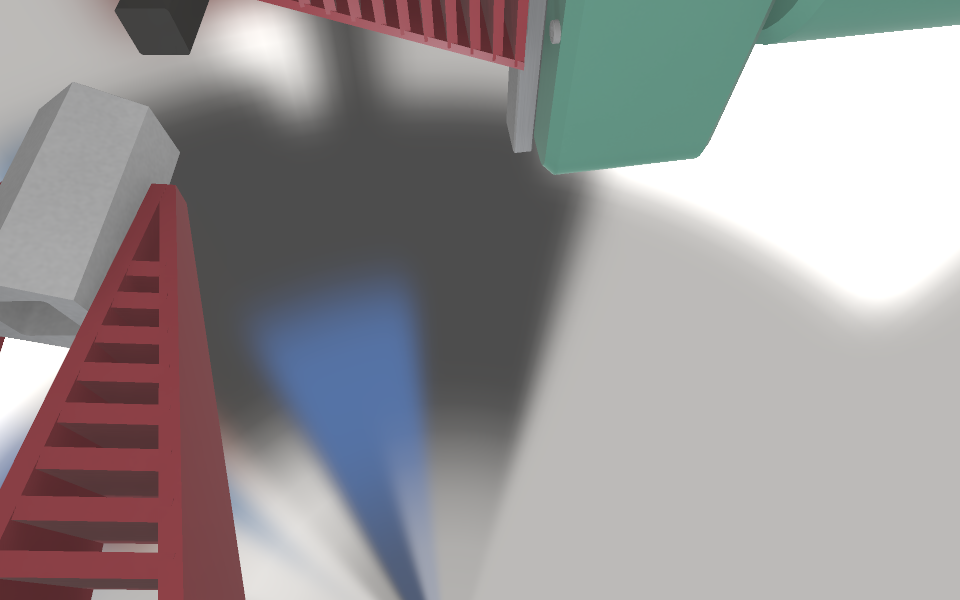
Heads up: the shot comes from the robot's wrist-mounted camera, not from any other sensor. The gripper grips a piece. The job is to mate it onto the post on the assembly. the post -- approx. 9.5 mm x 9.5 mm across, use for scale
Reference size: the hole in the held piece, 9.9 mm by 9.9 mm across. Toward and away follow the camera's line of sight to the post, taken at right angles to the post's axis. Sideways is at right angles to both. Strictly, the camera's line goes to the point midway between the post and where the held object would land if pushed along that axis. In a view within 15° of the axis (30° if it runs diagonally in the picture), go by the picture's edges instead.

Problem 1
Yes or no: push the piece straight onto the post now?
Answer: Yes. It's lined up and straight, so push it straight on.
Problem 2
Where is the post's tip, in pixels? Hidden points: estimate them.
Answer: (153, 32)
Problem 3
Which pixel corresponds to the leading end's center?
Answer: (113, 130)
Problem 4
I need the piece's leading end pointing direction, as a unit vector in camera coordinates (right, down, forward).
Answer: [0.01, -0.87, 0.49]
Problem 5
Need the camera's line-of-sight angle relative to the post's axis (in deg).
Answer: 44°
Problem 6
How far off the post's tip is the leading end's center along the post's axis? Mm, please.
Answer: 24 mm
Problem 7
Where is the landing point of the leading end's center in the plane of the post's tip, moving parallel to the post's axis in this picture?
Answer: (153, 32)
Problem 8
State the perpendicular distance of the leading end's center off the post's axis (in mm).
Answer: 0 mm
